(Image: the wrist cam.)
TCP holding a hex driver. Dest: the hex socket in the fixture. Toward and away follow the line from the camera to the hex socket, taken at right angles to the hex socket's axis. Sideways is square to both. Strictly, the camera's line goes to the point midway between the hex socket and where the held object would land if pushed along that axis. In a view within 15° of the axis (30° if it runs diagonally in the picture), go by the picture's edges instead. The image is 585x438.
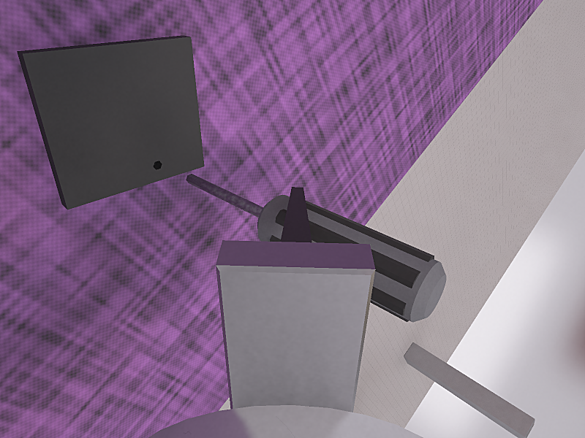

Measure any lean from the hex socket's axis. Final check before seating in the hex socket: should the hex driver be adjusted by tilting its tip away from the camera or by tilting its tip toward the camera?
It should be adjusted by tilting its tip 6.5° away from the camera.
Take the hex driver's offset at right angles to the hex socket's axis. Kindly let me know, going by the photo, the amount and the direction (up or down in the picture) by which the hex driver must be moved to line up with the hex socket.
Down, 2.2 mm
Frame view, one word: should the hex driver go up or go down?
down
